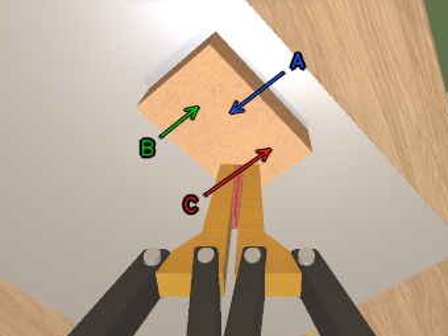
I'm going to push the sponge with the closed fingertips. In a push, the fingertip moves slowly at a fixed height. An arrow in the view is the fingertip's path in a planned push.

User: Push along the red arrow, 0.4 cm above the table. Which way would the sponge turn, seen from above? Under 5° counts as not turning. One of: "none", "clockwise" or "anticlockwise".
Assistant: anticlockwise
